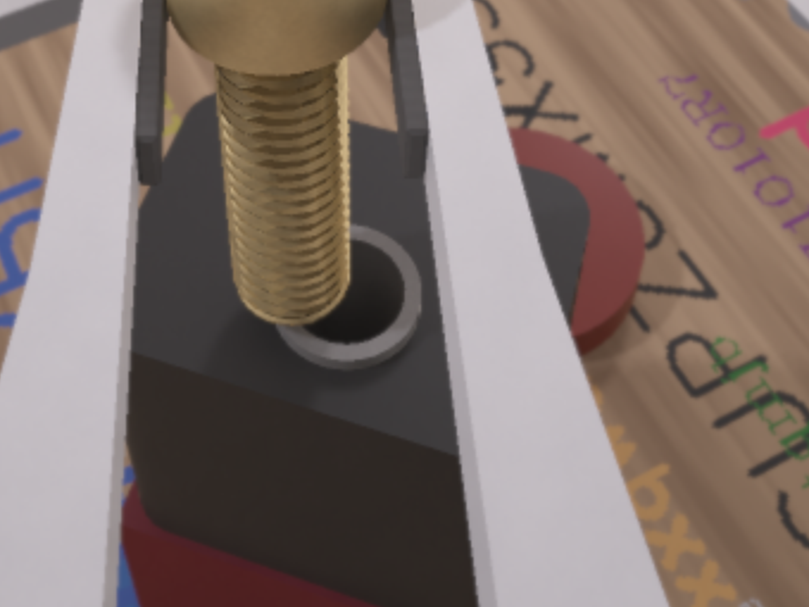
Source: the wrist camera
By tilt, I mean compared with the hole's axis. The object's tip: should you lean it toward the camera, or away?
away
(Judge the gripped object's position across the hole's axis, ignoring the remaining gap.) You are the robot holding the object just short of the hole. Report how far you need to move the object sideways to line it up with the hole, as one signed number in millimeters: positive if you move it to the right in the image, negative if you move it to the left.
+7.3 mm
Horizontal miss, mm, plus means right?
-7.3 mm
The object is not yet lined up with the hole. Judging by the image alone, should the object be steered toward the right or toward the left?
Toward the right
